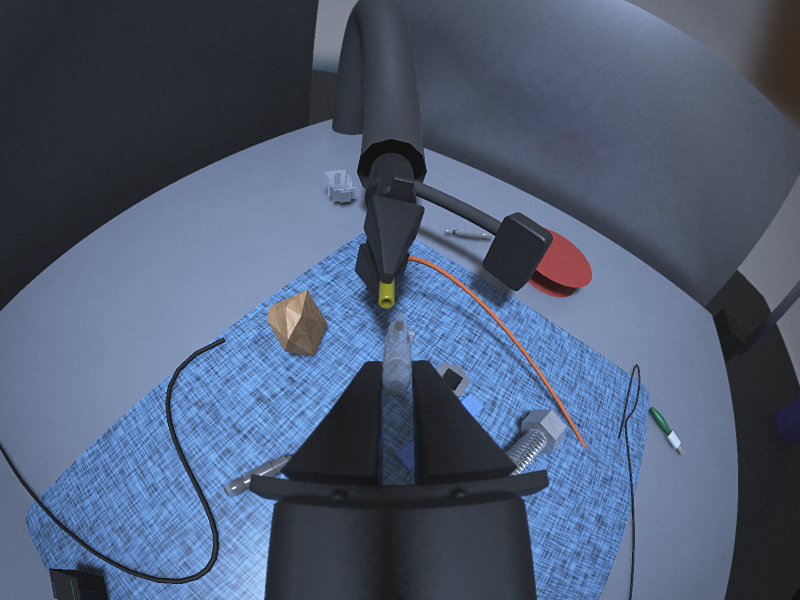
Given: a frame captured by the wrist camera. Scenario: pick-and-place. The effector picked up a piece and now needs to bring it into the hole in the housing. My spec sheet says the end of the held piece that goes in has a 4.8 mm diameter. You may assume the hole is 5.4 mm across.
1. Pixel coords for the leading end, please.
[399, 316]

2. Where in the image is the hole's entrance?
[386, 303]

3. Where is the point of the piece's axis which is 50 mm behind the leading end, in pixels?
[396, 367]

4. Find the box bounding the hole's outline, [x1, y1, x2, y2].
[381, 299, 391, 306]

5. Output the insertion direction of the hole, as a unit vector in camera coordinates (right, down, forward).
[0.00, -0.62, 0.79]

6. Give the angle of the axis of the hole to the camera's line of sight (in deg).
40°

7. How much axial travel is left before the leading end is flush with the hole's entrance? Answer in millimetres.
5.5 mm

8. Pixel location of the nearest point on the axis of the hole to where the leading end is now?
[386, 309]

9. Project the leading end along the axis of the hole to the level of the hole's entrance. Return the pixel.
[399, 309]

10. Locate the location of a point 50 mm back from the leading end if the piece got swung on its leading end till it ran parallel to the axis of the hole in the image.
[400, 398]

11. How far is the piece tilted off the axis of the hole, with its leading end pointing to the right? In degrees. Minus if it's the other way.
2

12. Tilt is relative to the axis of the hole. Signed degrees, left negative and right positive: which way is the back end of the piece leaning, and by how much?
-2°

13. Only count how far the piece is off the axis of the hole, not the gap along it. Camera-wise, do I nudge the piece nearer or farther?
nearer

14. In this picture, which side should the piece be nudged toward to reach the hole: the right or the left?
It should be nudged toward the left.

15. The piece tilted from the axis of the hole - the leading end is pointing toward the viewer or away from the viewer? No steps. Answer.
away

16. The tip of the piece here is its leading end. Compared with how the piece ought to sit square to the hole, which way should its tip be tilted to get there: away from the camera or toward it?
Toward it

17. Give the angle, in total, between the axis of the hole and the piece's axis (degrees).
20°
